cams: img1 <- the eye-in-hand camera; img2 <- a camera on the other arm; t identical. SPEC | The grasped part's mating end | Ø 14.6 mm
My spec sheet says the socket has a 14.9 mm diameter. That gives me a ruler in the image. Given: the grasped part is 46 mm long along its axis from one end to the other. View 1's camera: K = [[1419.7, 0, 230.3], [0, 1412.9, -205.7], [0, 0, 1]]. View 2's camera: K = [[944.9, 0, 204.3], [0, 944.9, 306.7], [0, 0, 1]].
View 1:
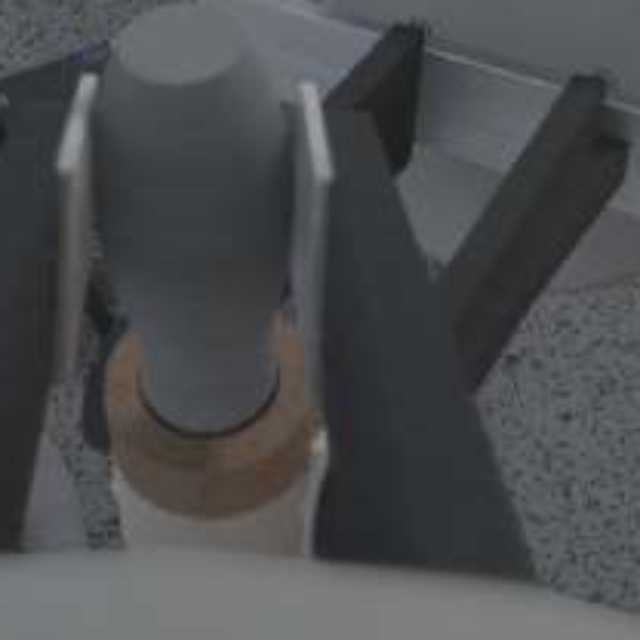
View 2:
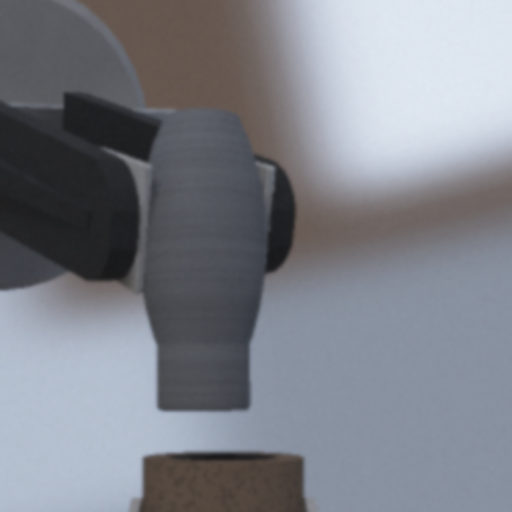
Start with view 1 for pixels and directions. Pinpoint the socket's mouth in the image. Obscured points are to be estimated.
(209, 377)
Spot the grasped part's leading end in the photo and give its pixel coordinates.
(209, 376)
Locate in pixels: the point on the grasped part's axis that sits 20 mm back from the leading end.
(198, 243)
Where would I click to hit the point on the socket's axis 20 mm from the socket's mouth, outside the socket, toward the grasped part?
(198, 250)
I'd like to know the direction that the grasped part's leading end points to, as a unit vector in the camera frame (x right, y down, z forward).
[0.05, 0.87, 0.48]
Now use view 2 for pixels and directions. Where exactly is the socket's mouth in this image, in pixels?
(222, 456)
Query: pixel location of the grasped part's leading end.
(203, 410)
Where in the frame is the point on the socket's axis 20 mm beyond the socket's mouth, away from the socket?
(222, 322)
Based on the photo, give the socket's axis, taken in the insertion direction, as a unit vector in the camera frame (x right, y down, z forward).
[0.00, 1.00, -0.08]
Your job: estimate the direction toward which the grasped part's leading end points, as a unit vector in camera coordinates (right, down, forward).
[0.01, 1.00, -0.09]
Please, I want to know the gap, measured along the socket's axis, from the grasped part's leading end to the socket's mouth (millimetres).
6.8
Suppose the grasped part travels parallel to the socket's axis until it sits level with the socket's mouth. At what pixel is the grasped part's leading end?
(203, 454)
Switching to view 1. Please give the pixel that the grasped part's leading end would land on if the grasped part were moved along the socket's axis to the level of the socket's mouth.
(212, 417)
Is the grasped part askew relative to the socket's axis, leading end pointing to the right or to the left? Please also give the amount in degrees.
0.1 degrees left
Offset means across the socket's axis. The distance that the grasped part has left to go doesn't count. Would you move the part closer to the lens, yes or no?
No
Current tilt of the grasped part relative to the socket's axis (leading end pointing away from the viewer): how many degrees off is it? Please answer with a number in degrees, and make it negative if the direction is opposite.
0.2
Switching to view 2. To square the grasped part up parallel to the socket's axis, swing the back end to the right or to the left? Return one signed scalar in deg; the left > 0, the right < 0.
-0.2
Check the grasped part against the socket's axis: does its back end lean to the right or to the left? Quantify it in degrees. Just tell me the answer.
0.2 degrees left
